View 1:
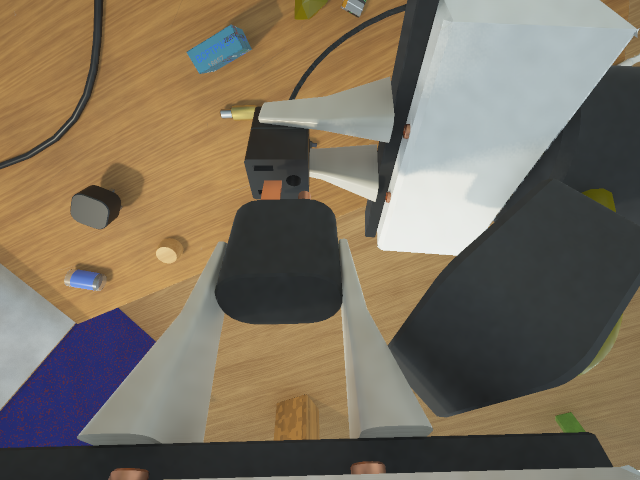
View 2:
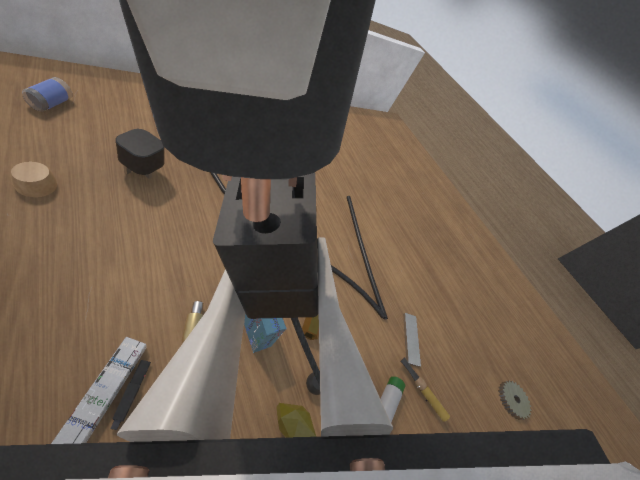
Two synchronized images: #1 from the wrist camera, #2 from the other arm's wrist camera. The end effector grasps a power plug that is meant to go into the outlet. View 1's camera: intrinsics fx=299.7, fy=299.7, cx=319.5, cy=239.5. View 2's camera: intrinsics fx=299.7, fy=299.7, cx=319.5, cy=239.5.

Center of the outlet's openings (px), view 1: (278, 180)
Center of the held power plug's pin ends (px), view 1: (289, 195)
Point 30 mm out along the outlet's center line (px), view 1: (272, 244)
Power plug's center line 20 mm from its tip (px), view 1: (285, 232)
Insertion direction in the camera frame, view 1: [-0.01, -0.82, 0.58]
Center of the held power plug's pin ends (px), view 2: (259, 191)
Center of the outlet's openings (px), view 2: (269, 203)
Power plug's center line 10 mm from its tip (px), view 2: (259, 148)
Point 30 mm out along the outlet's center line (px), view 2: (240, 53)
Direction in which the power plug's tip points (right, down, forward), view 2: [-0.15, 0.62, 0.77]
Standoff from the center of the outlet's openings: 7.3 mm
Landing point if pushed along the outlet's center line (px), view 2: (264, 217)
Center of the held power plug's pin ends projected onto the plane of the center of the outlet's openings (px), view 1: (289, 181)

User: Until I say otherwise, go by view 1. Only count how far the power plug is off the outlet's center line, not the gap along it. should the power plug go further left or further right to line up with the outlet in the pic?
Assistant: further left

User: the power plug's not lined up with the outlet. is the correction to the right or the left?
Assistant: to the left

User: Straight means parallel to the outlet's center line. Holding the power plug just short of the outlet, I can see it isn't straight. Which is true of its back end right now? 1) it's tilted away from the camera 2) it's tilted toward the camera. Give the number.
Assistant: 2

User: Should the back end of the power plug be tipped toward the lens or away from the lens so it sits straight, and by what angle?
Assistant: Away from the lens, 9°

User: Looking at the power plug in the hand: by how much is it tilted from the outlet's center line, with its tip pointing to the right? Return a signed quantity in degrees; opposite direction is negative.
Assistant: +1

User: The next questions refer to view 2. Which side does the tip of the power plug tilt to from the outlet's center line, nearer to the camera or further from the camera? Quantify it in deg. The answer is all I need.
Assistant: 3 deg further

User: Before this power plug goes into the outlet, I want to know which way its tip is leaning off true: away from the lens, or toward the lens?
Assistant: Away from the lens
